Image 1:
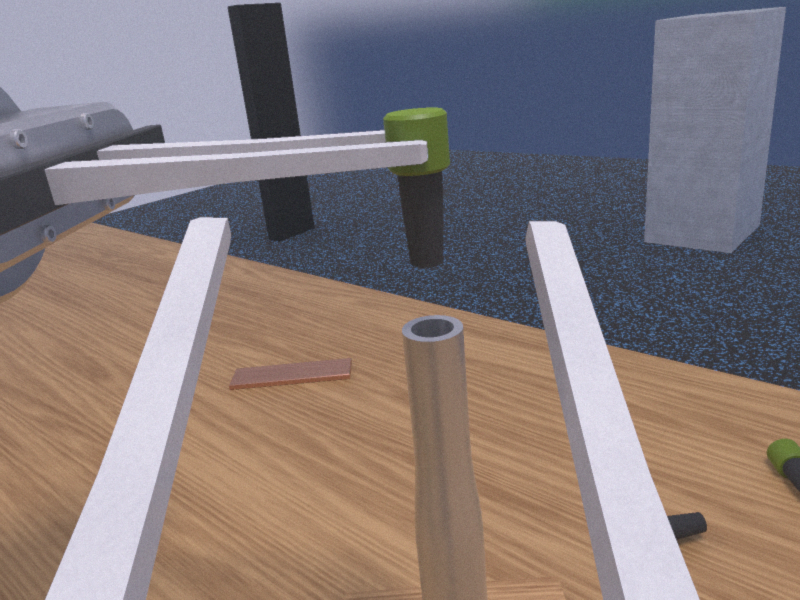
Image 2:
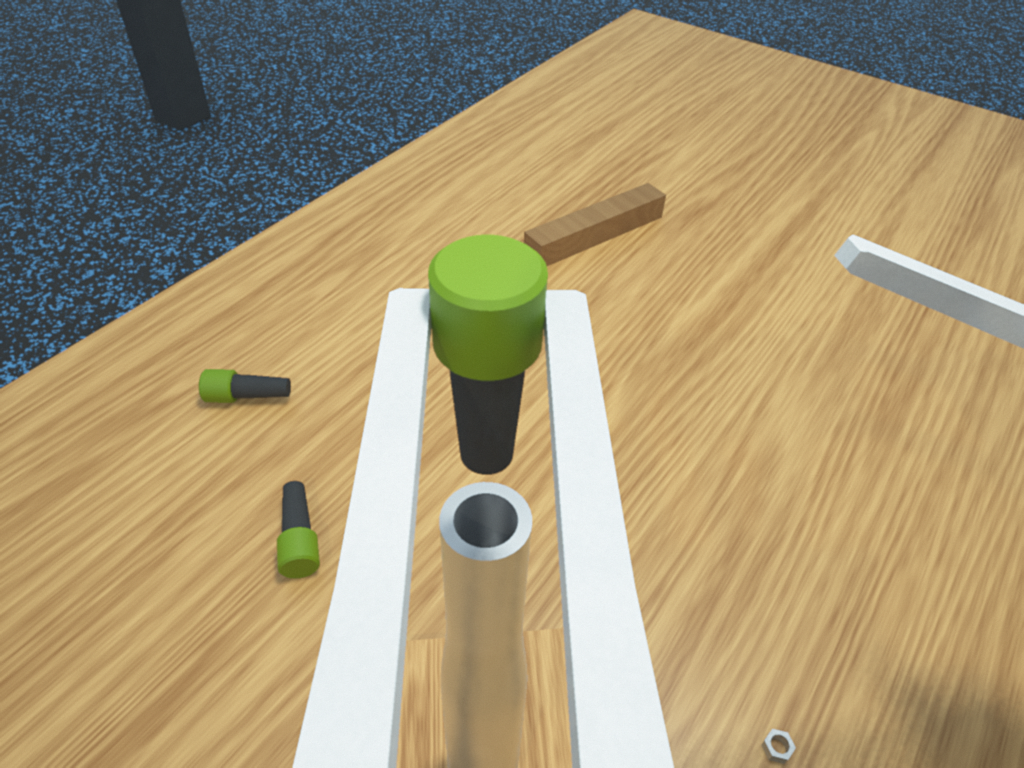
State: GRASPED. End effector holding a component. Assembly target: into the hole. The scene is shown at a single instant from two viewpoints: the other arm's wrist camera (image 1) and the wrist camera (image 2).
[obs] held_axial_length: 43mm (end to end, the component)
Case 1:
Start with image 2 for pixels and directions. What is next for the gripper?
It's lined up and straight, so push it straight in.
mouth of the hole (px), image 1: [432, 327]
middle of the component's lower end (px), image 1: [427, 262]
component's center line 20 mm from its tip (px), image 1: [421, 194]
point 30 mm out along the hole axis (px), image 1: [424, 233]
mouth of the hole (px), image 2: [485, 519]
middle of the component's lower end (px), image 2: [486, 453]
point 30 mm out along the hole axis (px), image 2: [486, 422]
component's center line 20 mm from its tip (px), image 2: [487, 376]
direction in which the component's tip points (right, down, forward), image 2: [-0.03, 0.69, 0.72]
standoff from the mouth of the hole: 21.2 mm
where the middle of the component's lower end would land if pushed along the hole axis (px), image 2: [485, 519]
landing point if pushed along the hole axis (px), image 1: [432, 327]
